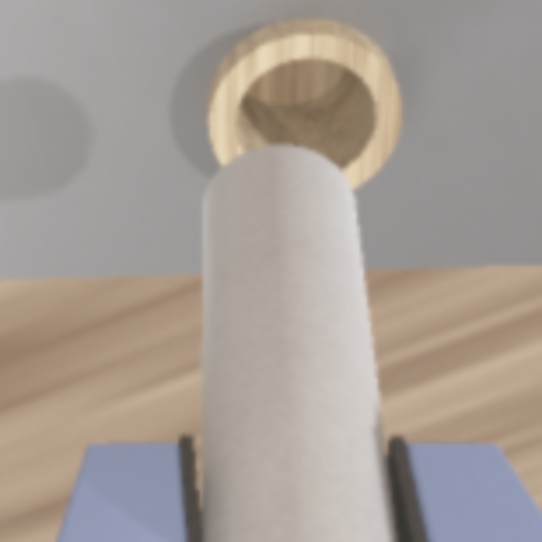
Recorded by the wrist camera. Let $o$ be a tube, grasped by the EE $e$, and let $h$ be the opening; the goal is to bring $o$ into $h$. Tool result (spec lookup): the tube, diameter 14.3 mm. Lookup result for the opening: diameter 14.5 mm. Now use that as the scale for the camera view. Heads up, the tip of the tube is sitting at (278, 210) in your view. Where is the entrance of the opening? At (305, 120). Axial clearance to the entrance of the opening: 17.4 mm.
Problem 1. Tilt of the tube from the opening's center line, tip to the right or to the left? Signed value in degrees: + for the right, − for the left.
4

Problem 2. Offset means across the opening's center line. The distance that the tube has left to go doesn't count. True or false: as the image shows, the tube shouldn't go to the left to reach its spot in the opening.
True

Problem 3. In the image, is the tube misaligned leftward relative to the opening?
Yes

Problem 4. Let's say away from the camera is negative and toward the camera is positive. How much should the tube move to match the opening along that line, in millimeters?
-1.1 mm

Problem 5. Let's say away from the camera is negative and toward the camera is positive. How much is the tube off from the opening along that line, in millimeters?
+1.1 mm

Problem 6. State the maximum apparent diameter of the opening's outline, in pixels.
142 px

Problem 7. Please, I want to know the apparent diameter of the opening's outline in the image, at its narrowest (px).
121 px

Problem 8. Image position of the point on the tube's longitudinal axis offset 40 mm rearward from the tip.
(295, 489)

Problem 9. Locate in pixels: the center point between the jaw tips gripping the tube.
(287, 481)

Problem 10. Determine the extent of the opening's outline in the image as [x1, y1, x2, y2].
[235, 58, 376, 180]

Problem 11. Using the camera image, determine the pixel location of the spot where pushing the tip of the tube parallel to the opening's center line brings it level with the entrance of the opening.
(261, 120)
